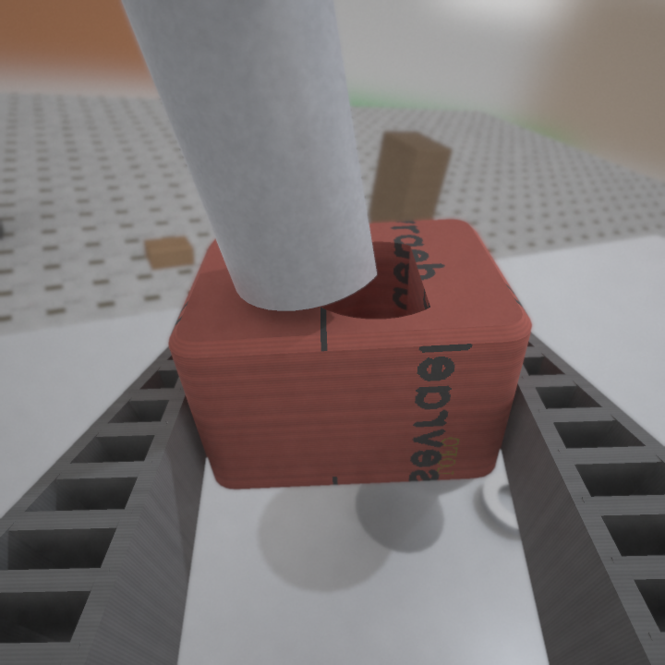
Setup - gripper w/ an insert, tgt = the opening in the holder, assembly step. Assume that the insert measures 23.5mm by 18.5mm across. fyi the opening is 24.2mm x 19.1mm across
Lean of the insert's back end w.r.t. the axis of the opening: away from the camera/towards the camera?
Towards

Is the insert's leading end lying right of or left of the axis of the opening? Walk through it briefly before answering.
Tip at [309, 263], opening at [375, 275]
Gap along the axis ≈ 4.2 mm
Pushed straight in, it lands at [311, 286]
Its miss has a component of 64.6 px left
Scale that way ≈ 6.26 px/mm
Offset = 64.6 / 6.26 = 10.3 mm
Answer: Left

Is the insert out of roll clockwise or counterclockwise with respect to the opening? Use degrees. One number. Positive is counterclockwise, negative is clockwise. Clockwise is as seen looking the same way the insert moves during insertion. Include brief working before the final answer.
Across its tip, its midline runs from [252, 285] to [363, 241]
Matched to the opening, that would run from [251, 273] to [369, 252]
So it's rolled about 22° counterclockwise
Answer: 22

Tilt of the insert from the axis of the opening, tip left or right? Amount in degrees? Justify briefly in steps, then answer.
Tip at [309, 263]
30 mm back along its center line: [249, 34]
If it were straight, that would be at [287, 28]
The difference has a component of 37.4 px left
At about 8.87 px/mm, that's 37.4 / 8.87 = 4.2 mm
Its back end leans asin(4.2 / 30) = 8° that way, so its tip points right
Answer: 8 deg right

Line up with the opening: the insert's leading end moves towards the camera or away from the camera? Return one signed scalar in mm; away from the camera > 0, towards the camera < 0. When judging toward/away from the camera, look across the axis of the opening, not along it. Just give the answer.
2.5

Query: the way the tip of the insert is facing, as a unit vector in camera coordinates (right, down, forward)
[0.19, 0.76, 0.63]

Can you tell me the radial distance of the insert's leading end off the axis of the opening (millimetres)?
10.6
